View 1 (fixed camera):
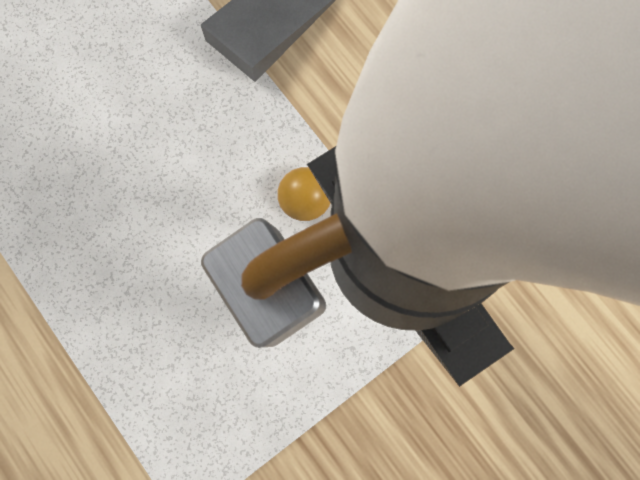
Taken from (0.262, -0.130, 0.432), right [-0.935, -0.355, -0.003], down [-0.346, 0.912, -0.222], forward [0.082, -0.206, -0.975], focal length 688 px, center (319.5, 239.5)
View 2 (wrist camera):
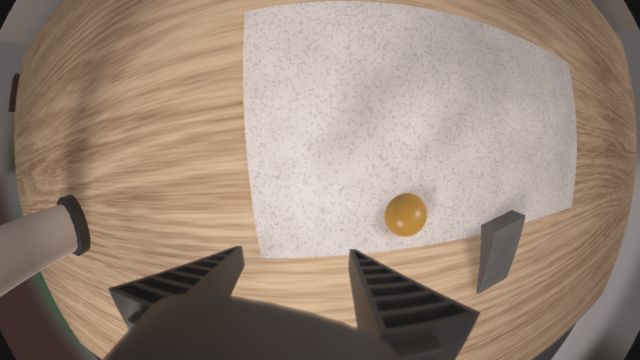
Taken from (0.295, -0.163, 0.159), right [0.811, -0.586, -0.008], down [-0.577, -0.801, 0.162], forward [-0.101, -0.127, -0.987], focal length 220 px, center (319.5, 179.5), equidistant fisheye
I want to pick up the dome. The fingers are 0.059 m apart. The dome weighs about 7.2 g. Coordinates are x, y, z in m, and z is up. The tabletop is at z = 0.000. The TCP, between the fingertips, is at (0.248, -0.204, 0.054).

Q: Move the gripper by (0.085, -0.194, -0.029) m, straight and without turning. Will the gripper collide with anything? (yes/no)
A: no

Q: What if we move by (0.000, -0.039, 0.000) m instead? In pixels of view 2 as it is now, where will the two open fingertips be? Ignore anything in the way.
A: (286, 302) and (382, 300)

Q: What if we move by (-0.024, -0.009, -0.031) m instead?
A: (242, 260) and (322, 263)
